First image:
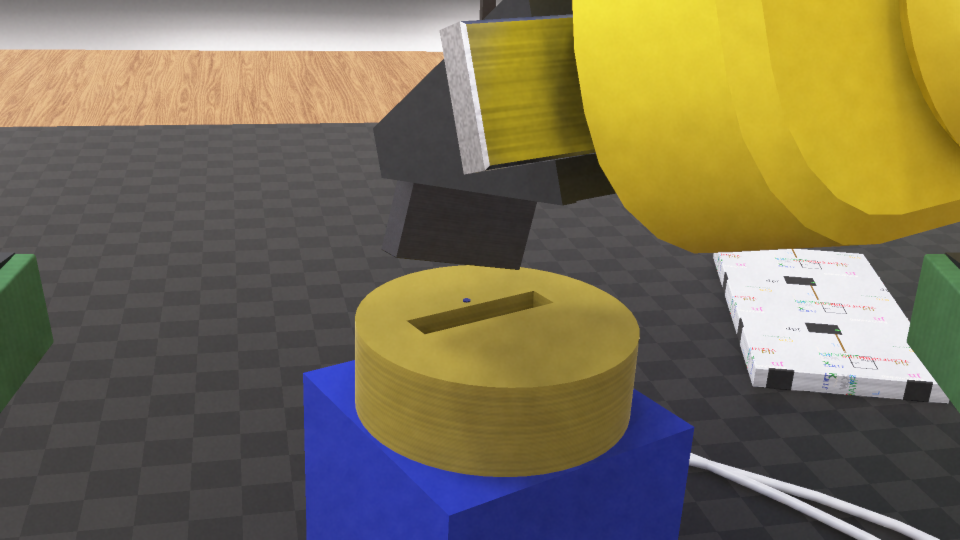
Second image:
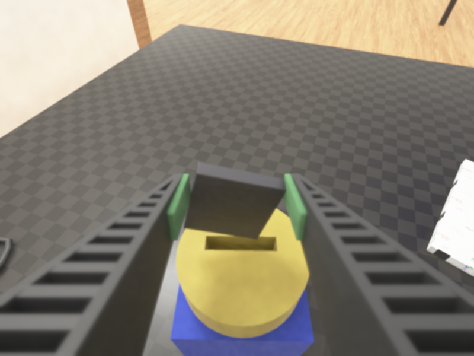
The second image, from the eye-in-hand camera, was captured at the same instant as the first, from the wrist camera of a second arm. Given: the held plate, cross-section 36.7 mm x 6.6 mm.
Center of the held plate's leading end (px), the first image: (452, 260)
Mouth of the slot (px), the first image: (482, 311)
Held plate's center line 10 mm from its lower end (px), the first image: (462, 220)
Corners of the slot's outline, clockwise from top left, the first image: (406, 320), (533, 290), (553, 302), (424, 334)
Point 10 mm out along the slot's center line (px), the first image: (484, 274)
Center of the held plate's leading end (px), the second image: (221, 228)
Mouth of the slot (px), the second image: (241, 243)
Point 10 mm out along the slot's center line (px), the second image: (241, 233)
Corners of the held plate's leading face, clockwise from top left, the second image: (185, 217), (256, 228), (257, 239), (183, 228)
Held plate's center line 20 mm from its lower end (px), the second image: (231, 203)
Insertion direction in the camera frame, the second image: [0.00, 0.67, 0.74]
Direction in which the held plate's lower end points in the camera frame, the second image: [-0.27, 0.68, 0.68]
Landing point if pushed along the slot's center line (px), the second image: (222, 244)
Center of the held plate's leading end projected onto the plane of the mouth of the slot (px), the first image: (450, 320)
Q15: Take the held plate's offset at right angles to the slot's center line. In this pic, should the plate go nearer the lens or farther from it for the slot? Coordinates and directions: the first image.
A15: Farther
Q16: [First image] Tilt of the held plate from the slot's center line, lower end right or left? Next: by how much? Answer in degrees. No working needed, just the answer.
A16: 11 deg left
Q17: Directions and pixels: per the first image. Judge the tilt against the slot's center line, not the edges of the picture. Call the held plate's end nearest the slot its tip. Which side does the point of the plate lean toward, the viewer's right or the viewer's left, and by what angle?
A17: The viewer's left, 11°
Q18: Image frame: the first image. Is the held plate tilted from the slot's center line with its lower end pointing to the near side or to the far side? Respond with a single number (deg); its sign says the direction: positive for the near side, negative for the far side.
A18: 11
